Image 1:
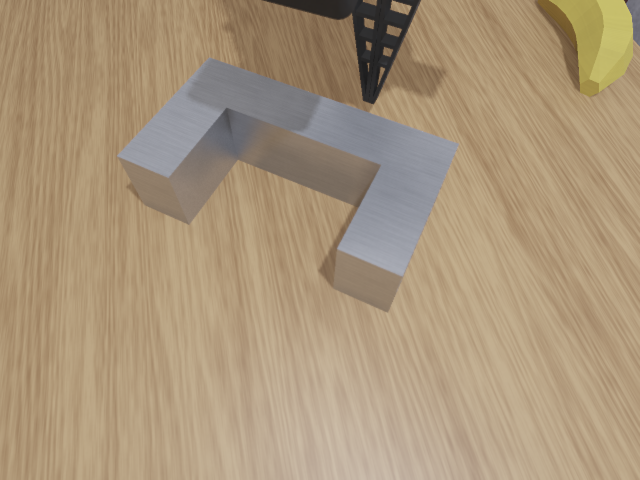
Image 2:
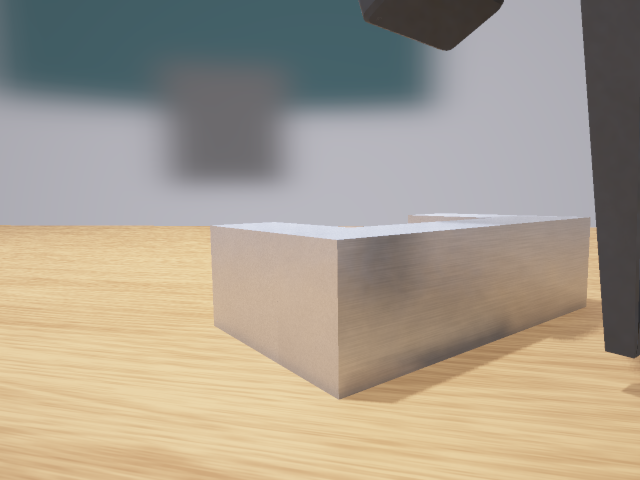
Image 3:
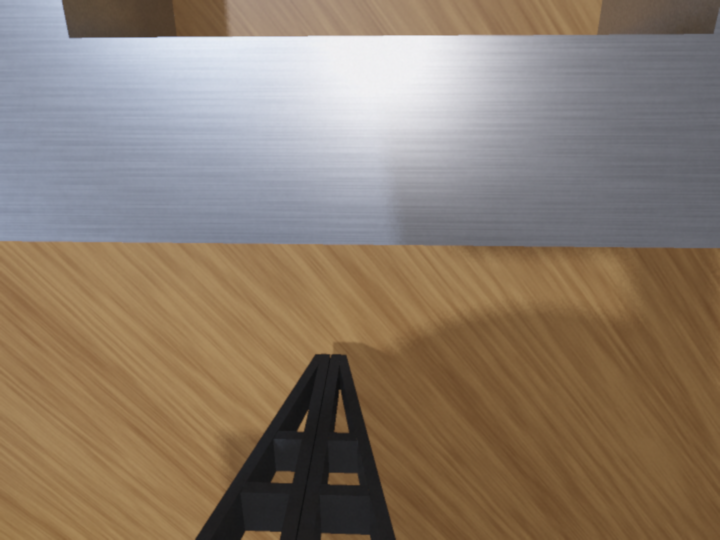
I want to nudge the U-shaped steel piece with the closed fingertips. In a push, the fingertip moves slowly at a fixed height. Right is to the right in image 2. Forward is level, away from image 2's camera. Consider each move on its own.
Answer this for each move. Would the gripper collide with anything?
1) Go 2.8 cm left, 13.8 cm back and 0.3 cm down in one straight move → Yes
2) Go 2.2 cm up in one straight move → No
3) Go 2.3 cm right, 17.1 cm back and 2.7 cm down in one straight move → Yes
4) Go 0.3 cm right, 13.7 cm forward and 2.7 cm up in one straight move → Yes
